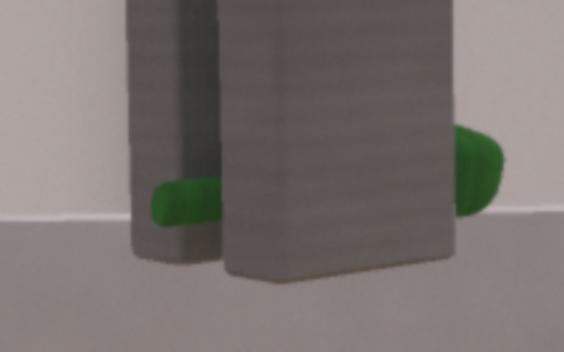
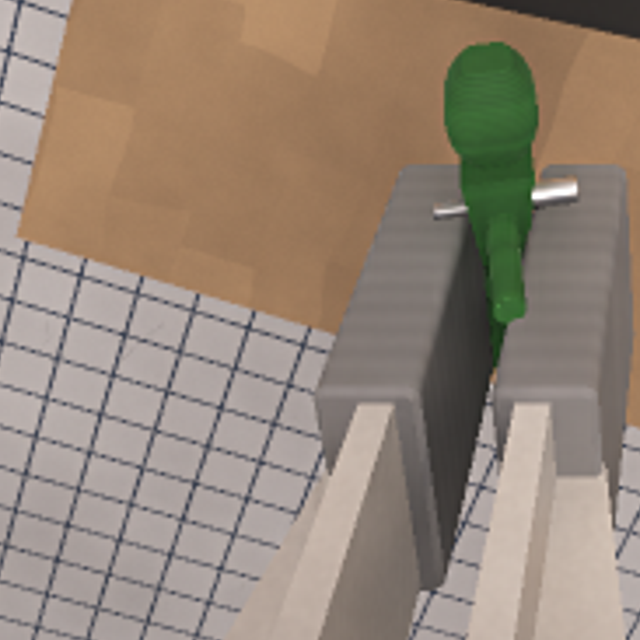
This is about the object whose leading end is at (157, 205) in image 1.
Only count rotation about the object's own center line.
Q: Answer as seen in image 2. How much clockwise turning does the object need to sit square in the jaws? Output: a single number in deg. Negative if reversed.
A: 12.8

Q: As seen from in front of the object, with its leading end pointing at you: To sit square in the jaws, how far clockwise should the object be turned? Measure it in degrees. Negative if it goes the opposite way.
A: -12.8

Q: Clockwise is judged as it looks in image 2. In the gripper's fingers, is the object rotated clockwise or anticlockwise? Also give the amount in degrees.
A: 12.8° anticlockwise

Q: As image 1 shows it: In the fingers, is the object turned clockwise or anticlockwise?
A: Clockwise
